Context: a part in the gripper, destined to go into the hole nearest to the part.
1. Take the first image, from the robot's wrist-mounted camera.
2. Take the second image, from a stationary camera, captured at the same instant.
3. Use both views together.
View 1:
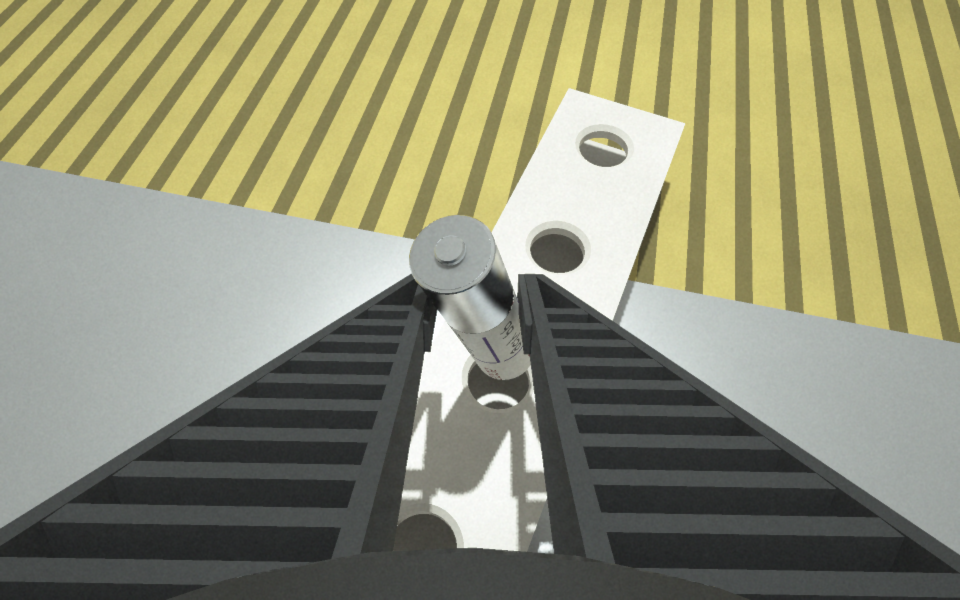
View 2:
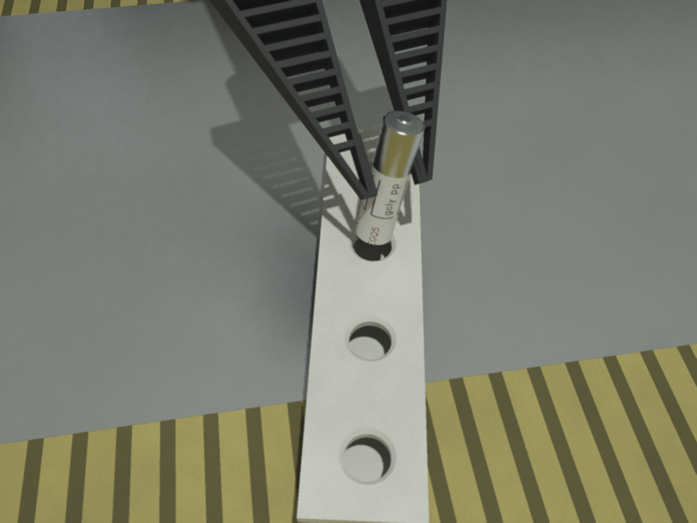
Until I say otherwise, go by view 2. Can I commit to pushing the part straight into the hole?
No. Swing the part's upper end 9 deg to the left and 11 deg toward the viewer, pivoting on its tip. Move the part 2.8 mm away from the viewer. Then push it straight in.
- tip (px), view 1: (505, 350)
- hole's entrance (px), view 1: (498, 377)
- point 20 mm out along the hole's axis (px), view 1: (502, 342)
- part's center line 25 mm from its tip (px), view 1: (483, 311)
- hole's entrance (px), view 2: (372, 242)
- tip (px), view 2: (373, 232)
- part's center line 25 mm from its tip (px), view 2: (387, 181)
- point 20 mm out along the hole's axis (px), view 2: (374, 210)
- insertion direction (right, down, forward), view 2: [-0.01, 0.58, 0.82]
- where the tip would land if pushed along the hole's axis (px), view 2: (372, 248)
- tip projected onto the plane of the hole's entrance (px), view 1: (503, 367)

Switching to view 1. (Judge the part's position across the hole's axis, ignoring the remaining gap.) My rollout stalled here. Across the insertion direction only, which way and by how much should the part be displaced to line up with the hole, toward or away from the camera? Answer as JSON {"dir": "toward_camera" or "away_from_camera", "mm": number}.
{"dir": "toward_camera", "mm": 2.7}

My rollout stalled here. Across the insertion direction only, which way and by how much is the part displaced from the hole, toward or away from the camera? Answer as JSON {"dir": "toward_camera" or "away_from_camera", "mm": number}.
{"dir": "away_from_camera", "mm": 2.7}
